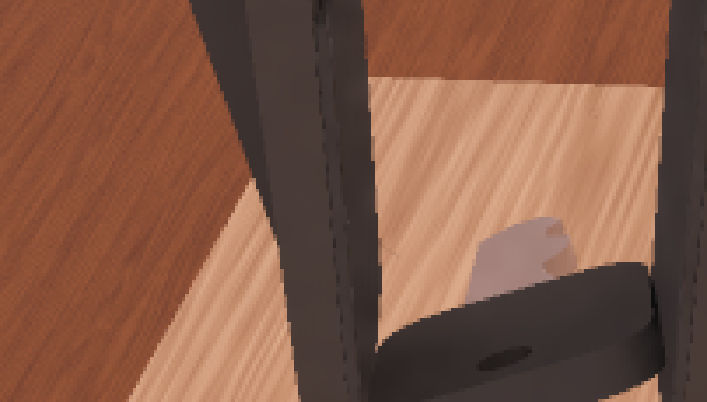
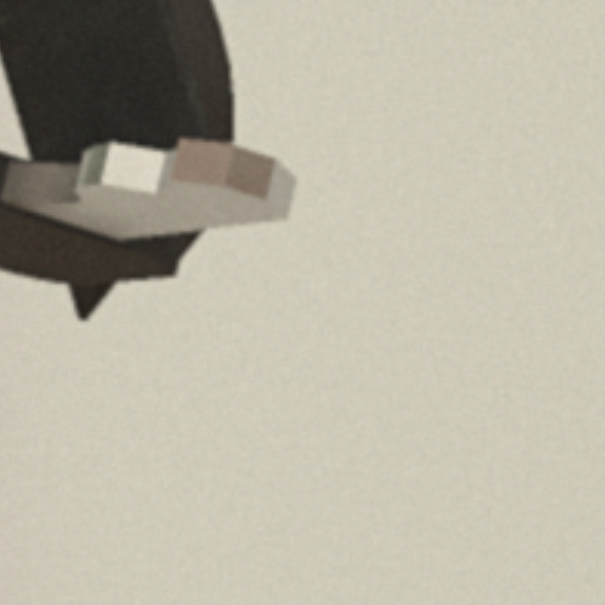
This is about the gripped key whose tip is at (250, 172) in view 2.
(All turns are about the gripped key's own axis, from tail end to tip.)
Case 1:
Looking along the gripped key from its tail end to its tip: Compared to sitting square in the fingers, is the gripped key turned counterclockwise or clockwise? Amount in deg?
Counterclockwise, 18°
